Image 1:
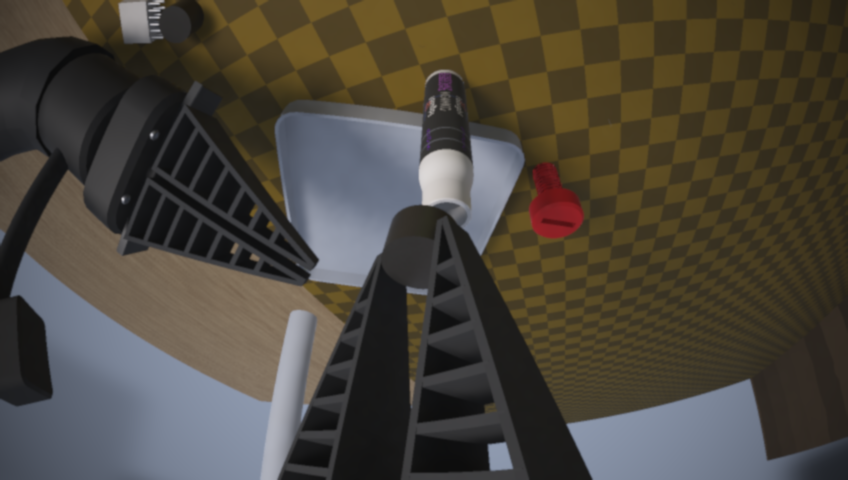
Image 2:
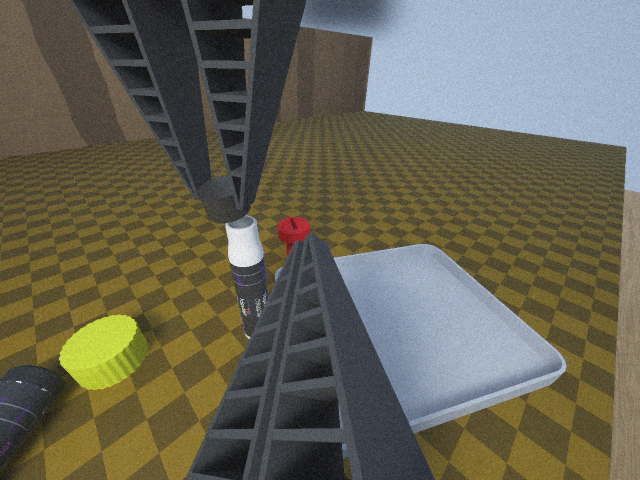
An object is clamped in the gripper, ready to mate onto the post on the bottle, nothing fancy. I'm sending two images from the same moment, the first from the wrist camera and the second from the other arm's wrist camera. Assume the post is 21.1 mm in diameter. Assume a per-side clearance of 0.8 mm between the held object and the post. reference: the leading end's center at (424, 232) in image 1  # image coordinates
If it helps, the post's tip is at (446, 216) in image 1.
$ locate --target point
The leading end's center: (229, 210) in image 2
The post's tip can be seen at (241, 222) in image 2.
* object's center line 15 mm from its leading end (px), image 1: (419, 260)
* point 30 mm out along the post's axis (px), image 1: (447, 277)
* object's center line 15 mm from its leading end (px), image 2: (221, 189)
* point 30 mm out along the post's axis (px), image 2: (234, 180)
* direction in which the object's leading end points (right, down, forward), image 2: [0.07, 0.74, 0.67]
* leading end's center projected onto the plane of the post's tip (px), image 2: (233, 230)
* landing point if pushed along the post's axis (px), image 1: (426, 204)

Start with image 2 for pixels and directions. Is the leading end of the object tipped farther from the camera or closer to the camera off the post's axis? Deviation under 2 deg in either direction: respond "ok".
farther

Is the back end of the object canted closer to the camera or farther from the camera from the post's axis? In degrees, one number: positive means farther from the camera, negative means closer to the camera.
-6

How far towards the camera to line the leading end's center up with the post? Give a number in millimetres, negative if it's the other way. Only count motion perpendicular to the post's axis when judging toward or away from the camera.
-9

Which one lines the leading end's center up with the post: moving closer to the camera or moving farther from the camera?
farther

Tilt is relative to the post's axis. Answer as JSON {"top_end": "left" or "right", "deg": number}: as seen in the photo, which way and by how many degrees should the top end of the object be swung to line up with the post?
{"top_end": "right", "deg": 8}

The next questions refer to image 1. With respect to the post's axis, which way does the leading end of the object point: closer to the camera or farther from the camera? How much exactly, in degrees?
farther, 8 deg

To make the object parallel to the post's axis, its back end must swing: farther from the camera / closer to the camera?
farther

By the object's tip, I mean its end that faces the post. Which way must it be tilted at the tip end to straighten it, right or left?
left

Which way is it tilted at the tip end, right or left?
right
